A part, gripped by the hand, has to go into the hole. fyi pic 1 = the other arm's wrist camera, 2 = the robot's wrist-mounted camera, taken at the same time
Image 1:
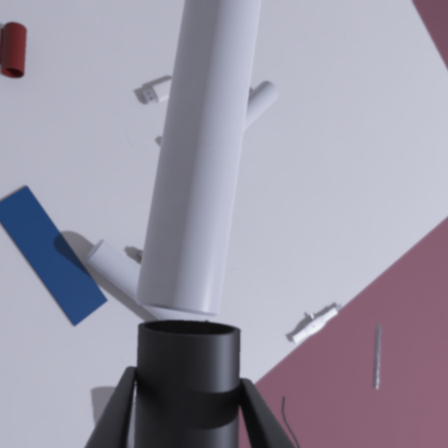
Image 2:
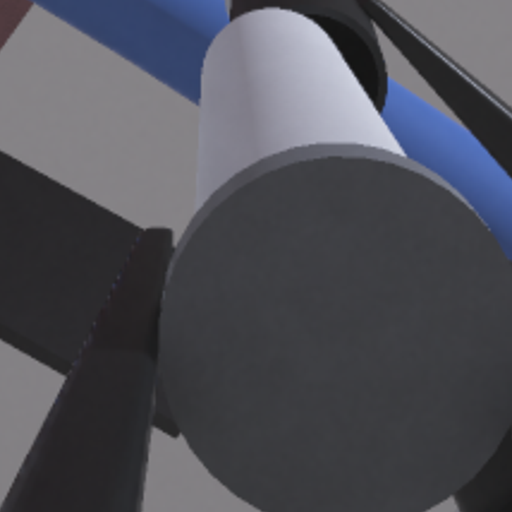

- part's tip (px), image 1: [175, 310]
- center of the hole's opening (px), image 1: [188, 326]
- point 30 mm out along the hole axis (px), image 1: [191, 213]
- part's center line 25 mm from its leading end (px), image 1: [189, 223]
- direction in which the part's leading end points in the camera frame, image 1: [-0.16, 0.97, -0.16]
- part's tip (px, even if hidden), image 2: [271, 78]
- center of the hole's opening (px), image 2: [307, 83]
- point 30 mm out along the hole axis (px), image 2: [316, 151]
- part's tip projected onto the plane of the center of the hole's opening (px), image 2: [271, 72]
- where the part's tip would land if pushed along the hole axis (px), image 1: [175, 323]
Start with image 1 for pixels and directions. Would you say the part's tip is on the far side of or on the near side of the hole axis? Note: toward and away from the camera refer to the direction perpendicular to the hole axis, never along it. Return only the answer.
far side
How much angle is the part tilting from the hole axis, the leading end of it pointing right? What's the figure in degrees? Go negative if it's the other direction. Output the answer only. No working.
-6.9
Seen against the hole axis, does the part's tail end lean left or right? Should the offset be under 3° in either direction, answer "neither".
right
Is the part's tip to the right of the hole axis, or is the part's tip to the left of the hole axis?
left
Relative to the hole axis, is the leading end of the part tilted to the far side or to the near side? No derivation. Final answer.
near side
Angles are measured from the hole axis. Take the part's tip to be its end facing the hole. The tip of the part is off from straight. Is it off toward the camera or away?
toward
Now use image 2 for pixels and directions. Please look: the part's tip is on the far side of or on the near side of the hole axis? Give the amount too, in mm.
near side, 2 mm
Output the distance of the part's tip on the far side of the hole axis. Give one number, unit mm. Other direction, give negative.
-2
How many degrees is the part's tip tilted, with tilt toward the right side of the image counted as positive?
-2.4°
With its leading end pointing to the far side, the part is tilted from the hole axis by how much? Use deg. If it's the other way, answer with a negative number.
9.3
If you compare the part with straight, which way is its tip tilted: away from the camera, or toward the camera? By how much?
Away from the camera, 9.3 degrees
